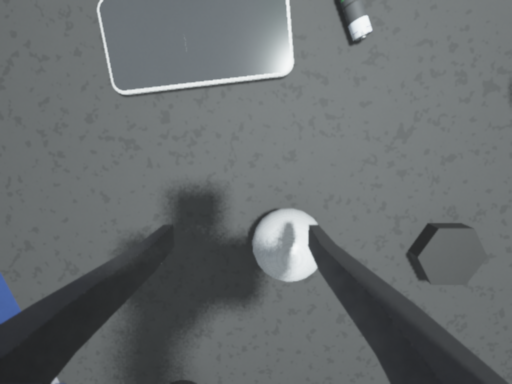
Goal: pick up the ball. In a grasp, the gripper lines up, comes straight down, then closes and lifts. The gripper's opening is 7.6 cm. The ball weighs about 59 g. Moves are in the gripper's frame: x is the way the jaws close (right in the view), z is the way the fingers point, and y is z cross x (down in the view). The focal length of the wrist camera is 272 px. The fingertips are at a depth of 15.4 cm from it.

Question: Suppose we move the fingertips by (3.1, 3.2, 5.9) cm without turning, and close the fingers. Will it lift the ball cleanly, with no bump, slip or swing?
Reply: Yes

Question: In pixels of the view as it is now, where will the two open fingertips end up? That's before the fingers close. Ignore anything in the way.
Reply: (237, 247) and (332, 247)

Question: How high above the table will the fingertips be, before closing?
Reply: 3.0 cm

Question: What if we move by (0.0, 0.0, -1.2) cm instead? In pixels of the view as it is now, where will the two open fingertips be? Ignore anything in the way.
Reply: (166, 243) and (312, 243)

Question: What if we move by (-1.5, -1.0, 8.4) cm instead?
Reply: (185, 190) and (273, 190)
